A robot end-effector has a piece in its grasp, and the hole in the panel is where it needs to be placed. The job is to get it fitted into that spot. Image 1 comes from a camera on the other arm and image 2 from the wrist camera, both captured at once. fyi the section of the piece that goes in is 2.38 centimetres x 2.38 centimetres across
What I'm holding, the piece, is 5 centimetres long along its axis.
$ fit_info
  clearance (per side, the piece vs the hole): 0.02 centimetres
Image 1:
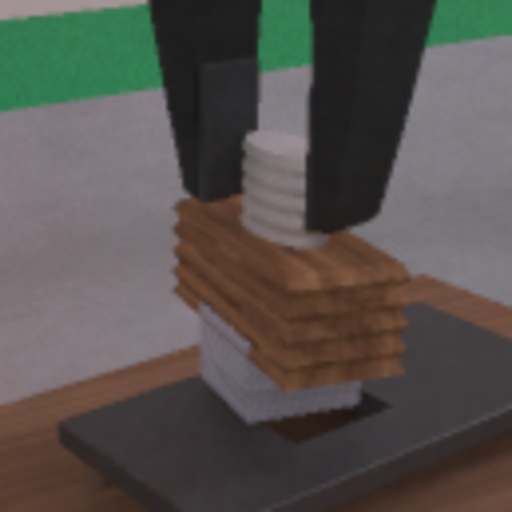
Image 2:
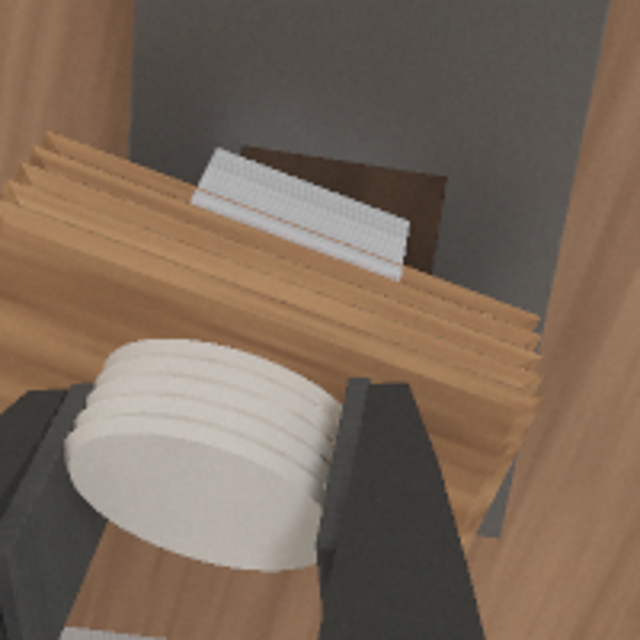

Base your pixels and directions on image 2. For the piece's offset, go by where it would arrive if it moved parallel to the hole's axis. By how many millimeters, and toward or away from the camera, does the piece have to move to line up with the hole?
3.2 mm toward the camera.
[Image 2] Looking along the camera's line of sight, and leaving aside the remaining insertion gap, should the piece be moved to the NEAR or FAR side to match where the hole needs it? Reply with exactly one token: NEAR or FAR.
NEAR
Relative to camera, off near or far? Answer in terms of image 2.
Far
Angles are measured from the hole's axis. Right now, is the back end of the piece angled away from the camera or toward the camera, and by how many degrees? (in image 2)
Toward the camera, 4 degrees
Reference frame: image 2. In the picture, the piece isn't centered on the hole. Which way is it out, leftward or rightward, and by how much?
Leftward, 5.5 mm
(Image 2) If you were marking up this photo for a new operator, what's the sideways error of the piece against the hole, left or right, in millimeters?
Left, 5.5 mm
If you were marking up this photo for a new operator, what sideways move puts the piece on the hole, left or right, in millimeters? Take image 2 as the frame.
Right, 5.5 mm
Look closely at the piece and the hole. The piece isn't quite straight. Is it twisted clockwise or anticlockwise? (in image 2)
clockwise
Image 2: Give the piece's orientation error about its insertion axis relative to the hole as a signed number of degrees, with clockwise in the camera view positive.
14°
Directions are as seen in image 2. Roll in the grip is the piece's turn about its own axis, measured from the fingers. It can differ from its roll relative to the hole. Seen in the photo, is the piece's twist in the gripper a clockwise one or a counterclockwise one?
It's a clockwise twist.
